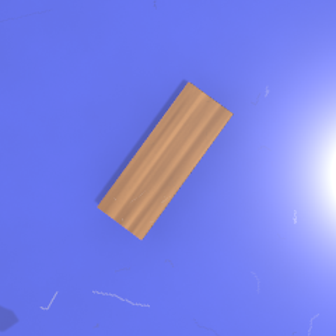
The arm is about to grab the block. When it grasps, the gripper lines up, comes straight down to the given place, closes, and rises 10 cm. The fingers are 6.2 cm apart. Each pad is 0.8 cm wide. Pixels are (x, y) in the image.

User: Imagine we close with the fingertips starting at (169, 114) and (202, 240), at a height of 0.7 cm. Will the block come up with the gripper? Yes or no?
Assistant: No
